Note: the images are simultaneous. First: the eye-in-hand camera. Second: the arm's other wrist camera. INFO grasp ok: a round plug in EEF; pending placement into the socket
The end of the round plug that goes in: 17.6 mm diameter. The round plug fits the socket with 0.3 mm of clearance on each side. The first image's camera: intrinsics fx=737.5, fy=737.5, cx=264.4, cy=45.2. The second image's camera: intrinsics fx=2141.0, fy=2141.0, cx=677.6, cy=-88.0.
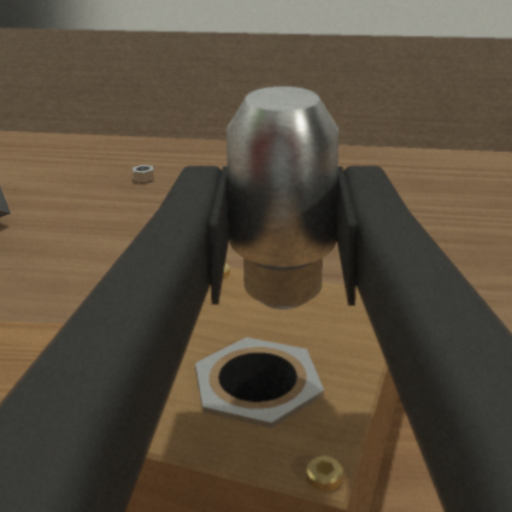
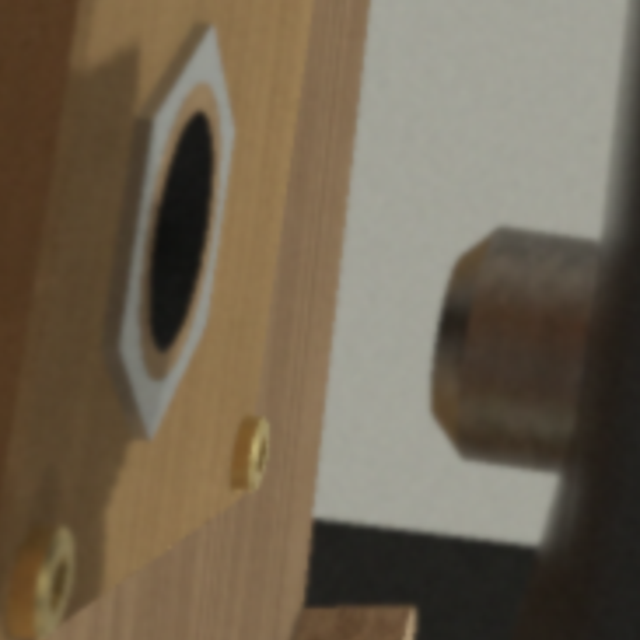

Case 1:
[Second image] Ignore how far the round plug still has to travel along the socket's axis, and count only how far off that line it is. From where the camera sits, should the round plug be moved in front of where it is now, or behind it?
in front
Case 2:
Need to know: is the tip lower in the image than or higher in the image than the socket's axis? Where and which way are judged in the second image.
lower
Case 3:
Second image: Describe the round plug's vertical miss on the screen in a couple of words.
Too far down
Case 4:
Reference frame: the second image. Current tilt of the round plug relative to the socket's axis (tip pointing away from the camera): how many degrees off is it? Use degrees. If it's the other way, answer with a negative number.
4
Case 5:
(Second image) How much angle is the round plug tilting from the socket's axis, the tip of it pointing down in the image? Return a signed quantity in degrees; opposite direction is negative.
-1
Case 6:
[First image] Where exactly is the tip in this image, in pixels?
(283, 293)
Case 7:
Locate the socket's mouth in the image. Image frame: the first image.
(257, 376)
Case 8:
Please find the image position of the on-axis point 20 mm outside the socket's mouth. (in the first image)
(257, 296)
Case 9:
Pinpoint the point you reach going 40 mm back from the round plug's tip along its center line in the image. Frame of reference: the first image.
(282, 126)
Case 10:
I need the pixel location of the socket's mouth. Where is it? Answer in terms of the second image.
(182, 230)
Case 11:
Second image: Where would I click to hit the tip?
(449, 336)
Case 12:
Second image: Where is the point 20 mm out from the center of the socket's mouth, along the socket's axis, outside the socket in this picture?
(445, 262)
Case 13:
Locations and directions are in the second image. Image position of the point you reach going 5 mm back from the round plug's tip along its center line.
(514, 346)
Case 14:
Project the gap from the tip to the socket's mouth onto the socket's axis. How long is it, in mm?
20.8 mm
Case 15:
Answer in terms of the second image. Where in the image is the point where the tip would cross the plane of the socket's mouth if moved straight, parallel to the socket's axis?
(177, 303)
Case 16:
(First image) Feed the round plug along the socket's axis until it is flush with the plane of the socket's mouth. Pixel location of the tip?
(283, 375)
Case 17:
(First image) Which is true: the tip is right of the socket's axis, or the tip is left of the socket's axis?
right
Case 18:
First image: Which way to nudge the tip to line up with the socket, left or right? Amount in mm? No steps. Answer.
left, 5.9 mm
